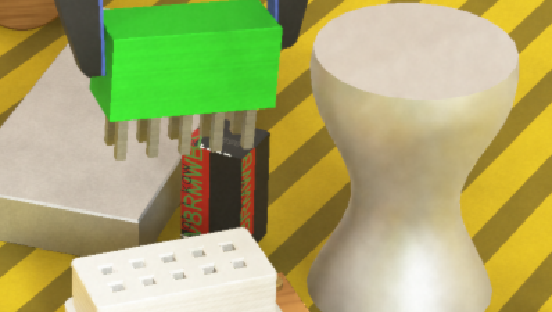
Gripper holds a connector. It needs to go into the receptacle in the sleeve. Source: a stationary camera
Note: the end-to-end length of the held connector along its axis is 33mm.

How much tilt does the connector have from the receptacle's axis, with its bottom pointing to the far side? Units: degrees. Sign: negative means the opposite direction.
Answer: -3
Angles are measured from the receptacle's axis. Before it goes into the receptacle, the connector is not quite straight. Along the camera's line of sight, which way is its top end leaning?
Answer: Away from the camera
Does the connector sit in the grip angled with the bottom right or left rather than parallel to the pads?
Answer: Left
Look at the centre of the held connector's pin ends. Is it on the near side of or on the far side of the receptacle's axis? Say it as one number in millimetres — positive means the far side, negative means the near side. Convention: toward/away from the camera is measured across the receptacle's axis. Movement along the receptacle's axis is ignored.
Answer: -0.1
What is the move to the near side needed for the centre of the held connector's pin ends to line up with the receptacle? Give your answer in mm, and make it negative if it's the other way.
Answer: -0.1
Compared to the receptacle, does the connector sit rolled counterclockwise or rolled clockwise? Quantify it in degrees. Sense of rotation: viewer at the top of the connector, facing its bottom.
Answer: Clockwise, 2 deg
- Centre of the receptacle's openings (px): (173, 266)
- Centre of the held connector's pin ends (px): (178, 144)
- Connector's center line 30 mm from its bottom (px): (186, 31)
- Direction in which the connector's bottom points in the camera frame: [-0.06, 0.87, 0.49]
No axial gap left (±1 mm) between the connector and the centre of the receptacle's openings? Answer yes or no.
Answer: No
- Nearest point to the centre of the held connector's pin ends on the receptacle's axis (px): (174, 144)
